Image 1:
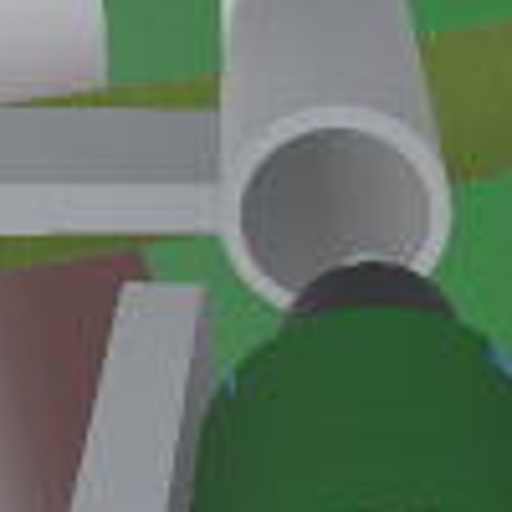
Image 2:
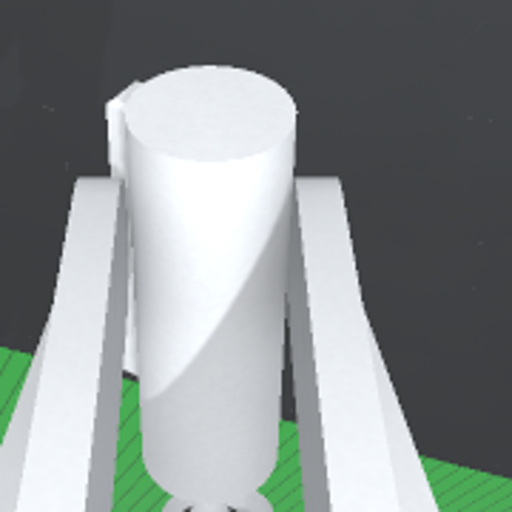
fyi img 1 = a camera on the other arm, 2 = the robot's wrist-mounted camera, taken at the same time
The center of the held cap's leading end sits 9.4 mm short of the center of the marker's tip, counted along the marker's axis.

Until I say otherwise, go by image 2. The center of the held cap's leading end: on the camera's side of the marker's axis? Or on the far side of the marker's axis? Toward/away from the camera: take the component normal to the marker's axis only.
Camera's side

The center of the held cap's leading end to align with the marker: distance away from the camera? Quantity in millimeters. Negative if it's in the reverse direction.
2

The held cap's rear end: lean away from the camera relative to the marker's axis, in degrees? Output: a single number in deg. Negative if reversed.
-2
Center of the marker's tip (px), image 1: (366, 277)
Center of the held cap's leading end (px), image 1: (335, 217)
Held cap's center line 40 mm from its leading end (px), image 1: (316, 26)
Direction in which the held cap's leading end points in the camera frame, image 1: [0.04, 0.45, -0.89]
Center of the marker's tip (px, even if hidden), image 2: (210, 489)
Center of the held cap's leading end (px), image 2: (210, 449)
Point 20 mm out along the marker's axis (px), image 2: (210, 374)
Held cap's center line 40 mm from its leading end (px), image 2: (210, 178)
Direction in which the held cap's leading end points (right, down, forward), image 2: [-0.01, 0.79, 0.61]
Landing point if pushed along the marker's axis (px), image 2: (210, 502)
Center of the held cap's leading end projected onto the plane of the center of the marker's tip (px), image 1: (337, 277)
